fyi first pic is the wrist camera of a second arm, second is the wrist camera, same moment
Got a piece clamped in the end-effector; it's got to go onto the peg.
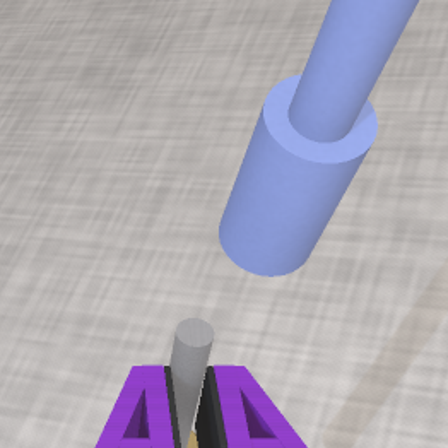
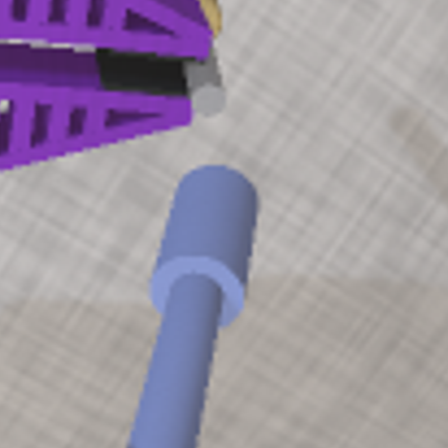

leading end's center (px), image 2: (217, 200)
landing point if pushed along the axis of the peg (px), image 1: (240, 327)
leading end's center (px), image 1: (265, 237)
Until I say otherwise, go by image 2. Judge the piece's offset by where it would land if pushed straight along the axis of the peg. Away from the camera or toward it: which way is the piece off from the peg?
away
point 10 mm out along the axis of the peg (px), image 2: (214, 131)
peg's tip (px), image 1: (195, 332)
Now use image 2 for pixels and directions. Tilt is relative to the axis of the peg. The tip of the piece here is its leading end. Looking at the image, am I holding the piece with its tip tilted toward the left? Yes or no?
No
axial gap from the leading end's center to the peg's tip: 0.0186 m
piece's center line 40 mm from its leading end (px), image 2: (178, 378)
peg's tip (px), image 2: (208, 101)
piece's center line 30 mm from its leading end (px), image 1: (340, 73)
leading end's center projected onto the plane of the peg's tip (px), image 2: (205, 138)
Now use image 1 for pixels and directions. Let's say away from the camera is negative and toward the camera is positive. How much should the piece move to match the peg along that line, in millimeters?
+3.1 mm
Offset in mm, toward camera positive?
-3.1 mm
